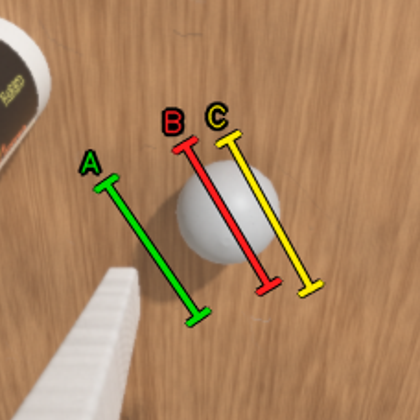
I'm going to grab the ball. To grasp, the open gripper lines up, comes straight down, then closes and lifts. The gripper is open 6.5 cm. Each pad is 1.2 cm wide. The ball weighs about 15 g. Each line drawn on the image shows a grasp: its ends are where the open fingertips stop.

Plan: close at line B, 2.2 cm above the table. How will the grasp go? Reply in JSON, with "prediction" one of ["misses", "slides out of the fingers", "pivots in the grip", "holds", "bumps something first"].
{"prediction": "holds"}
